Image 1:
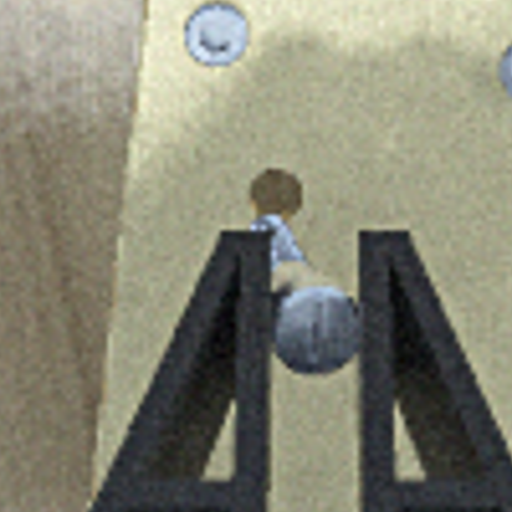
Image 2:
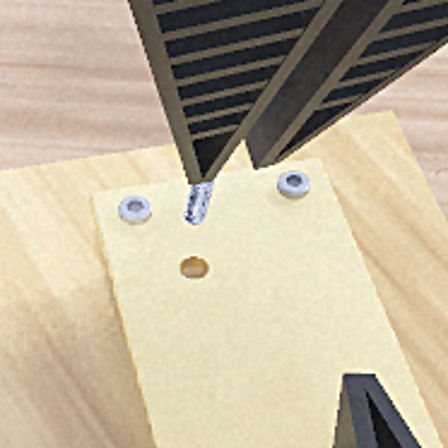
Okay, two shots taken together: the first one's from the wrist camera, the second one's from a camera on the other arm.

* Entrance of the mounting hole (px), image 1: (275, 195)
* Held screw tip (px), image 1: (267, 234)
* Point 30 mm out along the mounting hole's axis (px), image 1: (266, 326)
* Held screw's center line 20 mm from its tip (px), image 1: (315, 327)
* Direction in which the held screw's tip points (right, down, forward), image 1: [-0.17, -0.19, 0.97]
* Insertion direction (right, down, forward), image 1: [-0.01, -0.19, 0.98]
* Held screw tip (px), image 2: (193, 217)
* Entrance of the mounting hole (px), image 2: (193, 267)
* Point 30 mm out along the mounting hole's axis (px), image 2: (200, 105)
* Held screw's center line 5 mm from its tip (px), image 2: (200, 190)
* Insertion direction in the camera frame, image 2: [0.01, 0.67, 0.75]
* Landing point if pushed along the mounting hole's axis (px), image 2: (191, 268)
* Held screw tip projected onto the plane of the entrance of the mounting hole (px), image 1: (270, 195)
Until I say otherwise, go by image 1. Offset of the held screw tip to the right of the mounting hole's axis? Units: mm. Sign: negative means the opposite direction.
0
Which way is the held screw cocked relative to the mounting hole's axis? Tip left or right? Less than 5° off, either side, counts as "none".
Left
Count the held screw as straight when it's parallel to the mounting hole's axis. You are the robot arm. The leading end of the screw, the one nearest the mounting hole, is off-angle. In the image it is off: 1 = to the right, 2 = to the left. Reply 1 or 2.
2
